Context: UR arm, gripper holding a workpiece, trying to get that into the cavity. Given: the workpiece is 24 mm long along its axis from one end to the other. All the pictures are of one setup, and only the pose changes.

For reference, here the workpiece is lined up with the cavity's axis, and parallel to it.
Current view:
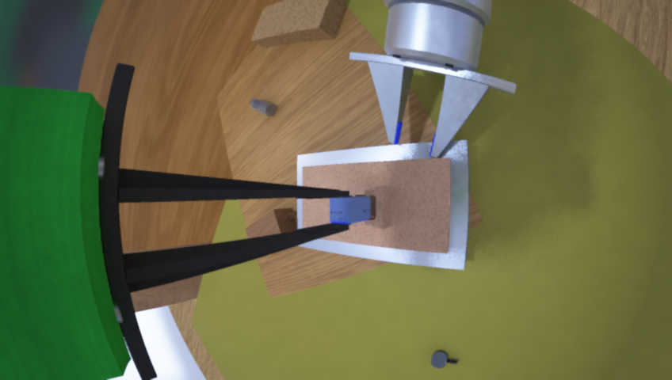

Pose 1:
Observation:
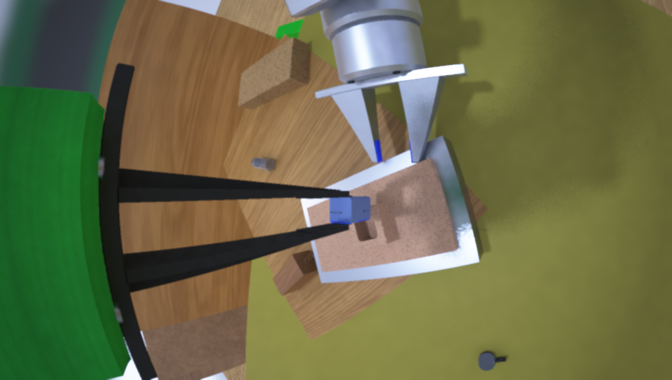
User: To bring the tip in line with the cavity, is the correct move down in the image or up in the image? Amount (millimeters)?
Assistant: Down, 15 mm

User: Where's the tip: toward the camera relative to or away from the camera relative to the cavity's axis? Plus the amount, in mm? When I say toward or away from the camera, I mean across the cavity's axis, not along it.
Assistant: Toward, 6 mm

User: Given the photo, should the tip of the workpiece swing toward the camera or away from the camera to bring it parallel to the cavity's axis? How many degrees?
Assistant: Toward, 7°
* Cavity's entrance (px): (365, 228)
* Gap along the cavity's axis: 10 mm
